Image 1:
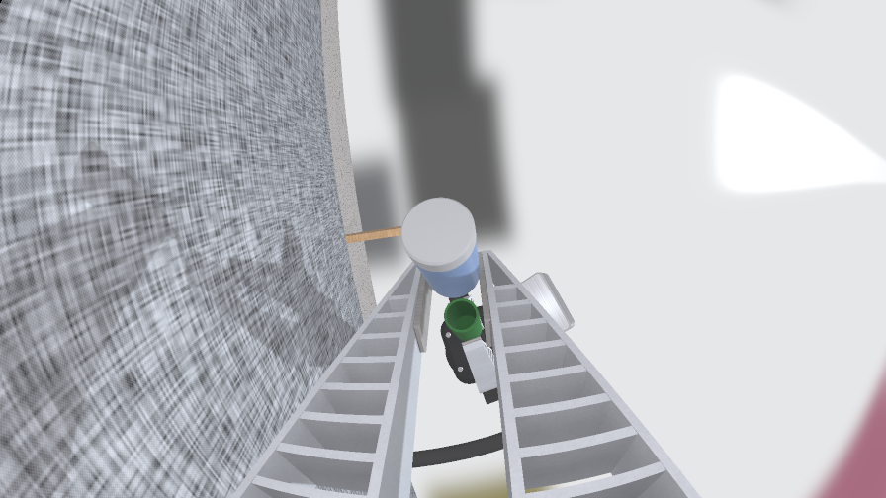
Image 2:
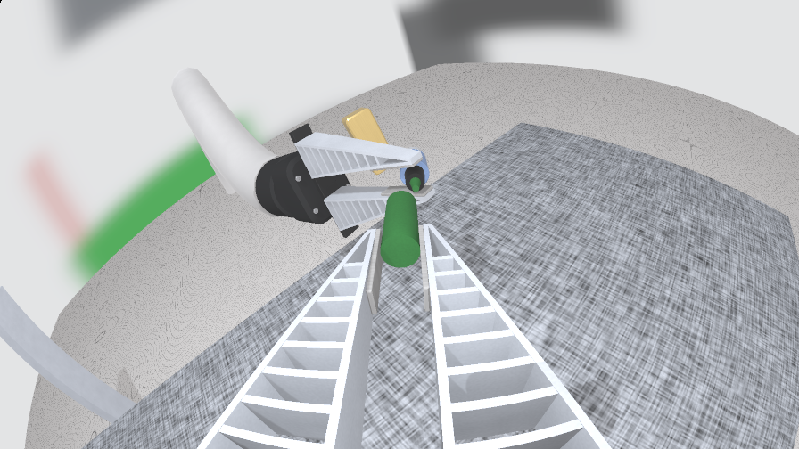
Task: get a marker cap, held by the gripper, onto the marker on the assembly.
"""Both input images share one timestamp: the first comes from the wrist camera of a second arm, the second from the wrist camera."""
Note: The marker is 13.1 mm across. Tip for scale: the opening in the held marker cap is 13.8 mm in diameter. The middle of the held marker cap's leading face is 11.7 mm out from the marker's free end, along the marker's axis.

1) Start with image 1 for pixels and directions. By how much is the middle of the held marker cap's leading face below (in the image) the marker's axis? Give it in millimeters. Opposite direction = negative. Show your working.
Leading end at [461, 315], marker at [460, 289]
Gap along the axis ≈ 11.7 mm
Pushed straight on, it lands at [458, 310]
Its miss has a component of 20.5 px down in the image
Scale that way ≈ 2.25 px/mm
Offset = 20.5 / 2.25 = 9.1 mm
Final answer: 9.1
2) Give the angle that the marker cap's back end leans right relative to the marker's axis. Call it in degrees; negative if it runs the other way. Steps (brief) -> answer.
Leading end at [461, 315]
30 mm back along its center line: [466, 324]
If it were straight, that would be at [466, 324]
The difference has a component of 0.0 px right
At about 1.8 px/mm, that's 0.0 / 1.8 = 0.0 mm
Its back end leans asin(0.0 / 30) = 0° that way
Final answer: 0
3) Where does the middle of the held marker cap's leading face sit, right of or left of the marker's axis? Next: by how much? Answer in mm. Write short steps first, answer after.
Leading end at [461, 315], marker at [460, 289]
Gap along the axis ≈ 11.7 mm
Pushed straight on, it lands at [458, 310]
Its miss has a component of 1.7 px left
Scale that way ≈ 2.31 px/mm
Offset = 1.7 / 2.31 = 0.7 mm
Final answer: left, 0.7 mm
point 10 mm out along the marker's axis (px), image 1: [462, 295]
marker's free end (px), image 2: [415, 188]
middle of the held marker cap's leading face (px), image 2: [401, 204]
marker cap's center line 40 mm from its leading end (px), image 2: [400, 244]
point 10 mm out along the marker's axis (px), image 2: [416, 195]
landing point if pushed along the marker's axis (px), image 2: [401, 195]
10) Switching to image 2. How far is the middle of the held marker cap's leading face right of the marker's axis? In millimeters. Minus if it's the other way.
-8.1
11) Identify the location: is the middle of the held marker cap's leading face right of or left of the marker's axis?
left
